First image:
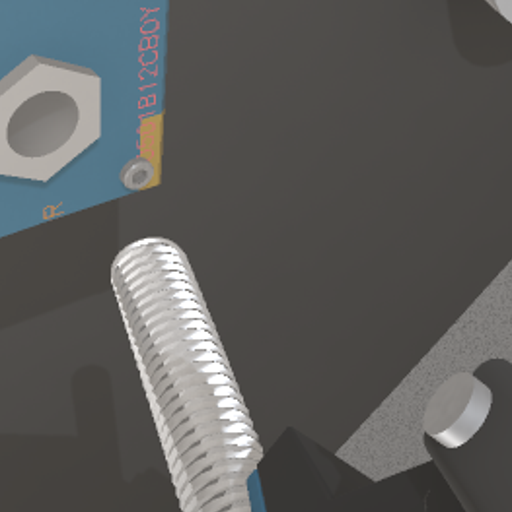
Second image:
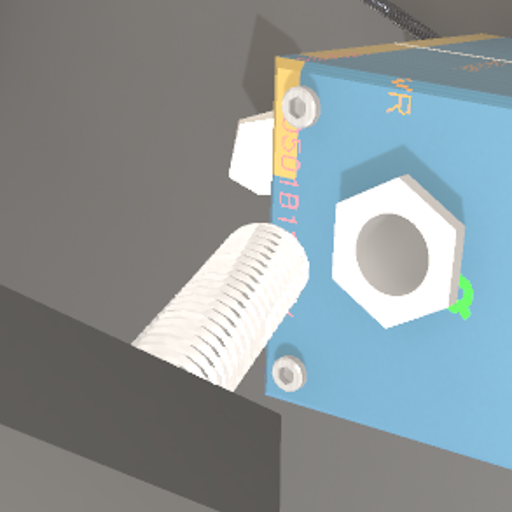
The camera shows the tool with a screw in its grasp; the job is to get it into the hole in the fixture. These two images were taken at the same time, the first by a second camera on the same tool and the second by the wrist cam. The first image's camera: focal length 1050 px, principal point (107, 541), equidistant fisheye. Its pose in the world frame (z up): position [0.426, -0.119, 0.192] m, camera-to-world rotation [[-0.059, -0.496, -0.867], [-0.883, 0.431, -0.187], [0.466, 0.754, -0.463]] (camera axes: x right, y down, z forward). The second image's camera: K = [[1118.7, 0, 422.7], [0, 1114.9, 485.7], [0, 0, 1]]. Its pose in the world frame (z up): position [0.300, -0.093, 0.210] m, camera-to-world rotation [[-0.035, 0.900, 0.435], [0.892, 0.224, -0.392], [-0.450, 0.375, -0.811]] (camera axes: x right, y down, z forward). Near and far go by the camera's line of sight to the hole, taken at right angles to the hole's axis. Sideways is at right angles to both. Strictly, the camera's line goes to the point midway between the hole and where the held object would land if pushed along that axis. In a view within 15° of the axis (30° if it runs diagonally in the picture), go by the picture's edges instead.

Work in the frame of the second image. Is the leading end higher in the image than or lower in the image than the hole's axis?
Higher
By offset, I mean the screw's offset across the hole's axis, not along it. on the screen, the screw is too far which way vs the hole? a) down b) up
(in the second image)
b
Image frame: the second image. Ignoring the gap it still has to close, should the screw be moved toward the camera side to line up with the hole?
No
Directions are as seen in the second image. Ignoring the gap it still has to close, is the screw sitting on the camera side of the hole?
Yes
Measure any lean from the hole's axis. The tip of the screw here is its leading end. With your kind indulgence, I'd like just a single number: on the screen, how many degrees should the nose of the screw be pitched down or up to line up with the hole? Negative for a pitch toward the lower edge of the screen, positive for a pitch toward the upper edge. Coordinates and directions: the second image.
-14°
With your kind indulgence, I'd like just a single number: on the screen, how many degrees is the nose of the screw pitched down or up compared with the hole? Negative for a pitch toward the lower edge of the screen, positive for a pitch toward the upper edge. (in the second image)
+14°
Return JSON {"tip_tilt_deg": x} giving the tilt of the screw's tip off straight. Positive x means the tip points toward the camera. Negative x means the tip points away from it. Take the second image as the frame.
{"tip_tilt_deg": -12}
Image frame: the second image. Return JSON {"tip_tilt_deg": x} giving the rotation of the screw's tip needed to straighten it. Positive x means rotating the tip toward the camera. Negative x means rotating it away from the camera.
{"tip_tilt_deg": 12}
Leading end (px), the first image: (148, 266)
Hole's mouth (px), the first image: (43, 124)
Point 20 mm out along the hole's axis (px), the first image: (111, 204)
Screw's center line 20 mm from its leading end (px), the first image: (185, 373)
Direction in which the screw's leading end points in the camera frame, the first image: [-0.18, -0.78, 0.60]
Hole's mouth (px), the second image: (391, 255)
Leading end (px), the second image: (267, 263)
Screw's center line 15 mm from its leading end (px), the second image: (223, 319)
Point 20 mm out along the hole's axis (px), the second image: (311, 290)
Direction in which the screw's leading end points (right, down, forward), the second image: [0.18, -0.53, 0.83]
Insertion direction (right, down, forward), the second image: [0.45, -0.37, 0.81]
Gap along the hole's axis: 28 mm
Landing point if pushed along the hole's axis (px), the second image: (387, 218)
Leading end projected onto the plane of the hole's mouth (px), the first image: (51, 149)
